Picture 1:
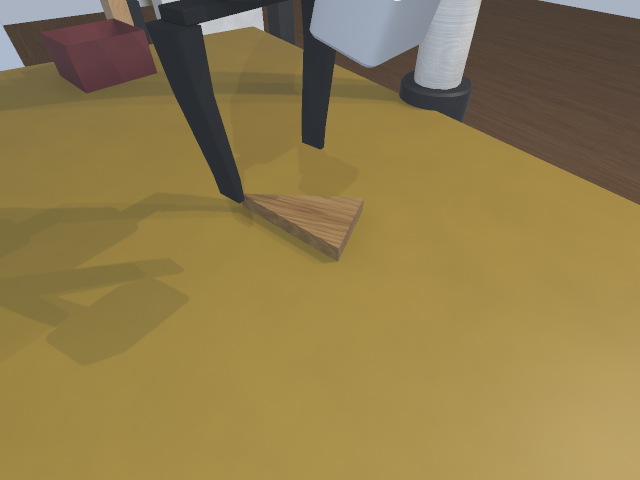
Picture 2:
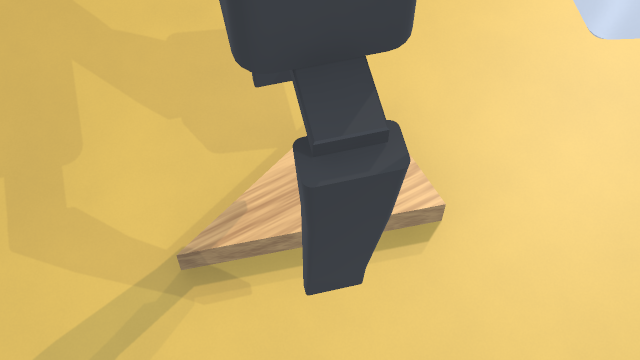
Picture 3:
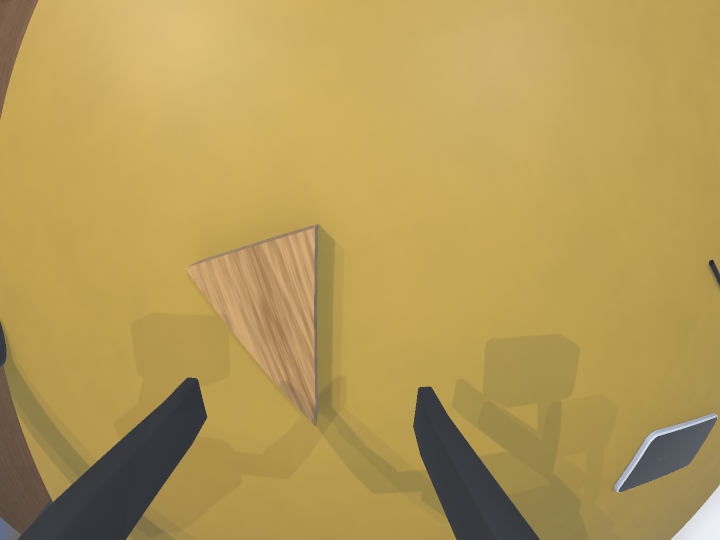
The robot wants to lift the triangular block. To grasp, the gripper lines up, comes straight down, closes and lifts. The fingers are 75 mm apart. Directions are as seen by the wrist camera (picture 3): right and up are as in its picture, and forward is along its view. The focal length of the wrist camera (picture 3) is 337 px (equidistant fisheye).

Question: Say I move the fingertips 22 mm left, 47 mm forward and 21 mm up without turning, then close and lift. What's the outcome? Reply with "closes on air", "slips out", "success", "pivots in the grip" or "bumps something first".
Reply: success

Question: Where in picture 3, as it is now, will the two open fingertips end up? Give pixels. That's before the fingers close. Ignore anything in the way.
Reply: (200, 320) and (352, 326)

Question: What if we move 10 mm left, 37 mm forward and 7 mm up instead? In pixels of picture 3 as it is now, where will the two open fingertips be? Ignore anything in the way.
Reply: (216, 354) and (380, 360)

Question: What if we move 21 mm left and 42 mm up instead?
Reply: (147, 281) and (354, 286)

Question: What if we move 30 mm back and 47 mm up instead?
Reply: (144, 265) and (440, 269)

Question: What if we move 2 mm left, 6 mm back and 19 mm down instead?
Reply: (198, 451) and (410, 463)
